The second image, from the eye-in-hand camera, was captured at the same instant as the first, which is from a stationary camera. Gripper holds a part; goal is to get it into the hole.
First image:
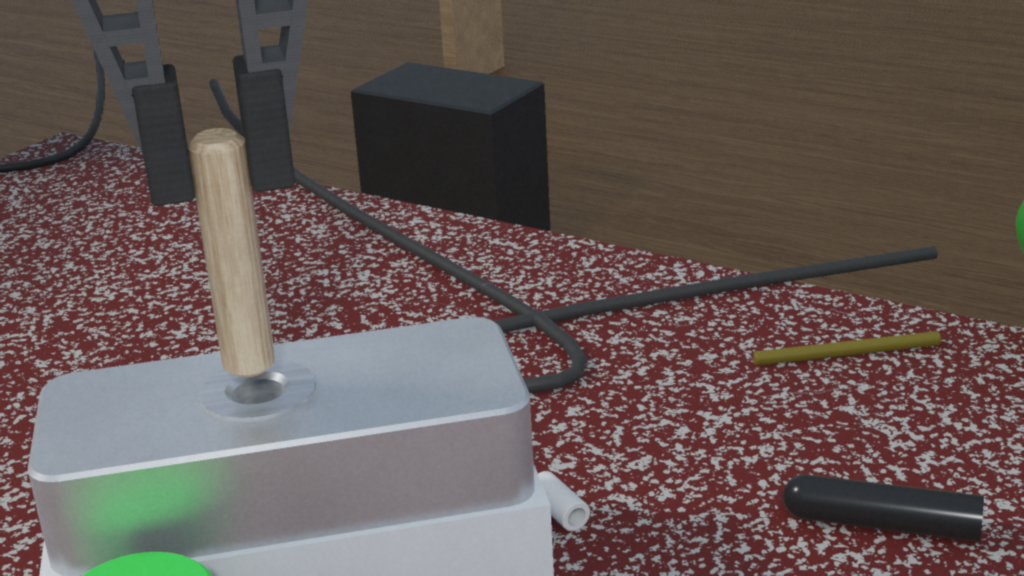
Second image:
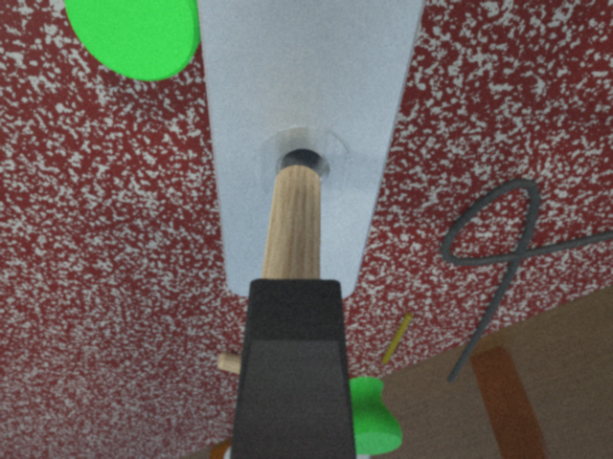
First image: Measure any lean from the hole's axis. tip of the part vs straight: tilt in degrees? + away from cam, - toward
+2°
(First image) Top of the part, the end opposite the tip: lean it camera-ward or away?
Away
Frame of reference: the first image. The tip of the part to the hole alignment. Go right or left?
right
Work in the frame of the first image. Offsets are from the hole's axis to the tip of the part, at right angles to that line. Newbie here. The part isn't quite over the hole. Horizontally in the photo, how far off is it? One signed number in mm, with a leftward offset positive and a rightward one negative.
+1.0 mm
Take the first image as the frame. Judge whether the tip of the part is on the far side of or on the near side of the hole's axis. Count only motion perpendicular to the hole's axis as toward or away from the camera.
near side
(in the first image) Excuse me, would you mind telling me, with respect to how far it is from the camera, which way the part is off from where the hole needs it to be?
Too near the camera
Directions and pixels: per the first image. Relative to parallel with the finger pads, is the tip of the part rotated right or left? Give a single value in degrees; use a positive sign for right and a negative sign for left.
0
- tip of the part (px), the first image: (249, 367)
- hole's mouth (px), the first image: (257, 387)
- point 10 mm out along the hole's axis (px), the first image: (251, 346)
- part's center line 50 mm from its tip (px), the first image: (217, 150)
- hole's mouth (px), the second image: (302, 170)
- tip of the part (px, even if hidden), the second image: (298, 180)
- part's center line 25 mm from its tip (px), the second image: (292, 256)
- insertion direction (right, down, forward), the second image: [-0.01, -0.68, 0.73]
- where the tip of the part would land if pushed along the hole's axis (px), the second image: (298, 167)
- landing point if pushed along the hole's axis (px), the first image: (253, 390)
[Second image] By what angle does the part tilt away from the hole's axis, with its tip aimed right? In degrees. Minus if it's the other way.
2
